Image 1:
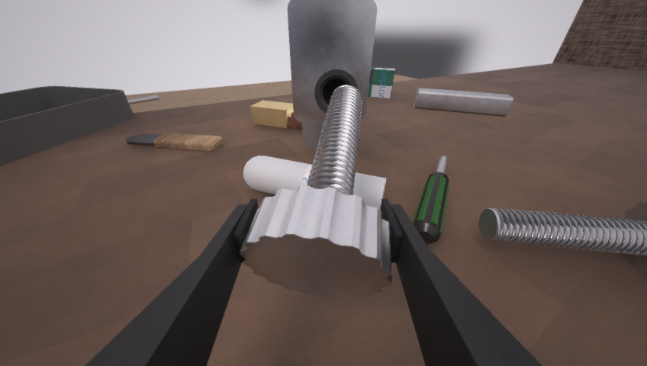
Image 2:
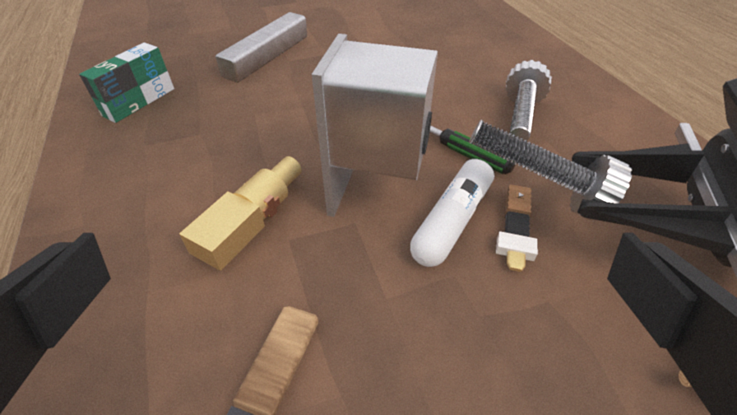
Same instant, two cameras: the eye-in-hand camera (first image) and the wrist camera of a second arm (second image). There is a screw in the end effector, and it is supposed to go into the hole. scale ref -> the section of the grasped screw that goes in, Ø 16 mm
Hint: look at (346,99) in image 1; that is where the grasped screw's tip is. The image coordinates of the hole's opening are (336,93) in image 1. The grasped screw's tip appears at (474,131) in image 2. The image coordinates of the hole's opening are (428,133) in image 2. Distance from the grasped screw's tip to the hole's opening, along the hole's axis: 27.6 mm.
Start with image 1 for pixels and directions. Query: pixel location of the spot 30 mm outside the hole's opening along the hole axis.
(337,107)
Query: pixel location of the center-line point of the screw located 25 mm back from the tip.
(341,128)
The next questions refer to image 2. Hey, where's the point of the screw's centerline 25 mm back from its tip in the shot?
(512,148)
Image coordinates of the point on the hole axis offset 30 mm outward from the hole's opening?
(477,140)
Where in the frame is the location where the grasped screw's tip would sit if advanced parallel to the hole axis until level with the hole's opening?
(429,124)
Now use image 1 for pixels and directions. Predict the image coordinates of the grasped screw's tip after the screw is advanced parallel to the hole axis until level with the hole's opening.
(344,88)
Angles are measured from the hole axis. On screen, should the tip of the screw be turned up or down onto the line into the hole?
down
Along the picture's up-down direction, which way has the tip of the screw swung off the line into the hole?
Upward
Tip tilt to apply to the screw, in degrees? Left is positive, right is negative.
+7°
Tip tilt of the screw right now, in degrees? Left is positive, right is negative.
-7°
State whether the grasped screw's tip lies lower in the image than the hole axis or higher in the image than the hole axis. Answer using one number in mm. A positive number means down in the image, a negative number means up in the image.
-3
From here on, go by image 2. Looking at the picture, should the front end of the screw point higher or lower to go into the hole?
lower
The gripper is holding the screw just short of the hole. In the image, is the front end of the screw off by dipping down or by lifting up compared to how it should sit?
up
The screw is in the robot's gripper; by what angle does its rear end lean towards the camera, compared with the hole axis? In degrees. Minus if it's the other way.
-3
